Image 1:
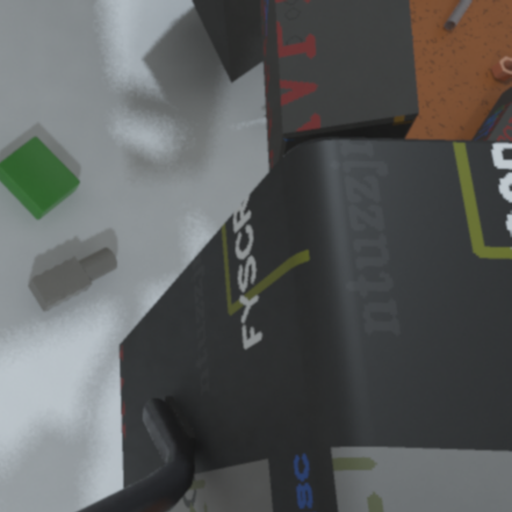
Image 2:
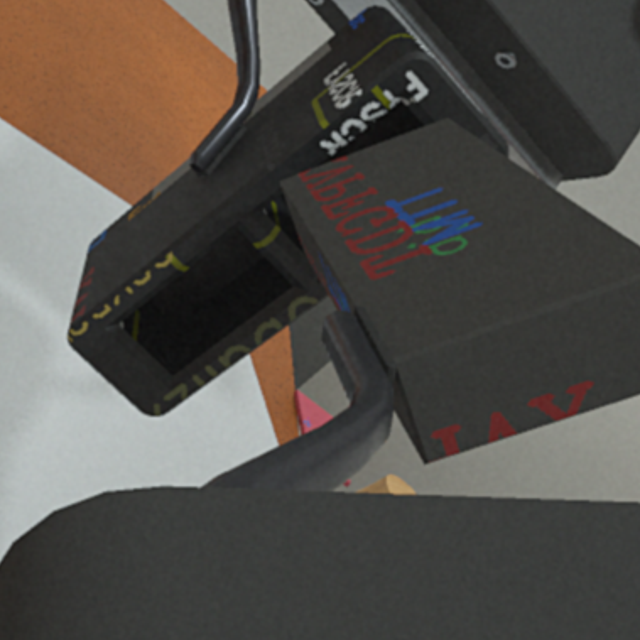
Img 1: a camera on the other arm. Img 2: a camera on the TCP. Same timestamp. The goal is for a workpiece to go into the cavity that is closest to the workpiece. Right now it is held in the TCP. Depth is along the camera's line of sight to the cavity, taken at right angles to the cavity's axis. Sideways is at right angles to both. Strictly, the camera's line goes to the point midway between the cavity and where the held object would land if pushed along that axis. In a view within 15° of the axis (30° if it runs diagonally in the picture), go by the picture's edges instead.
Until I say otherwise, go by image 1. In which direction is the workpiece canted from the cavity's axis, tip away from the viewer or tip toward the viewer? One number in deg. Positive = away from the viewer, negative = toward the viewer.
6
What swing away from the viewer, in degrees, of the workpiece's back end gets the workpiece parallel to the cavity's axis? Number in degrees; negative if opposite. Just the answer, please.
6
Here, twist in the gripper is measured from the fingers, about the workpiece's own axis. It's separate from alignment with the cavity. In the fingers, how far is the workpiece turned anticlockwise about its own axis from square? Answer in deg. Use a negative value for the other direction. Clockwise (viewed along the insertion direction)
24
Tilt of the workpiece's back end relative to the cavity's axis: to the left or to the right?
right
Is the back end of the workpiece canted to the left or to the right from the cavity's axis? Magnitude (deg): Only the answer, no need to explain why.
3° right
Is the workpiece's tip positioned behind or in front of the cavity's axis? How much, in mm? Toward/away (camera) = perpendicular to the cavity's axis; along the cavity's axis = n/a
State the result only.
1.9 mm in front
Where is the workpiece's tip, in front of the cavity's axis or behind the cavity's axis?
in front
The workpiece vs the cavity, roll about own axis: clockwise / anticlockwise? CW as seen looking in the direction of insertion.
clockwise
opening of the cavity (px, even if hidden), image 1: (310, 231)
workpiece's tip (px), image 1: (332, 173)
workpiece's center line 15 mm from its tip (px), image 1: (326, 81)
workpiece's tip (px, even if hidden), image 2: (373, 186)
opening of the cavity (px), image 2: (359, 191)
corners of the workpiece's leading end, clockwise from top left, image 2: (282, 181), (444, 120), (464, 190), (306, 248)
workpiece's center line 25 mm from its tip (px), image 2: (417, 233)
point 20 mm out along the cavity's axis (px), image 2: (377, 234)
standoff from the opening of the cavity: 7.8 mm
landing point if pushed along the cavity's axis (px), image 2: (366, 171)
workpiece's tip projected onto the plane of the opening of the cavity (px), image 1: (338, 221)
